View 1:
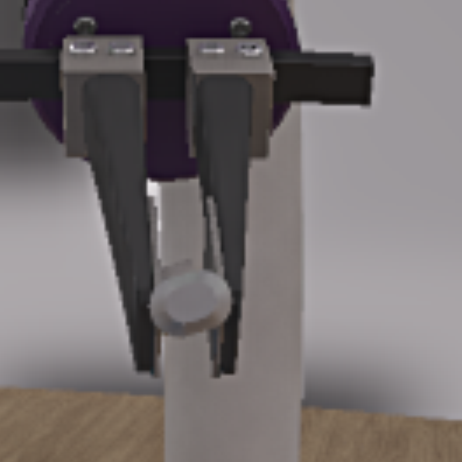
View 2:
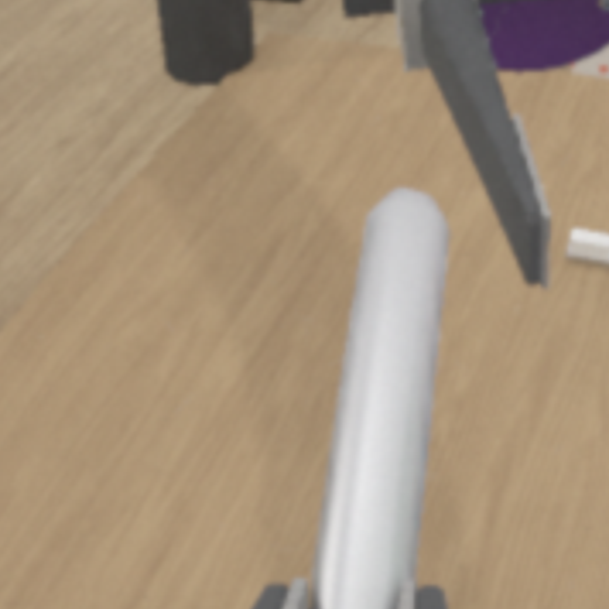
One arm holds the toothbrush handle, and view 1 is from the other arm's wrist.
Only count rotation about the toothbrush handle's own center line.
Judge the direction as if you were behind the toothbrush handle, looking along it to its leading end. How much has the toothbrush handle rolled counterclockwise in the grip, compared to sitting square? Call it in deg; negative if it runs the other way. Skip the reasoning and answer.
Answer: -18
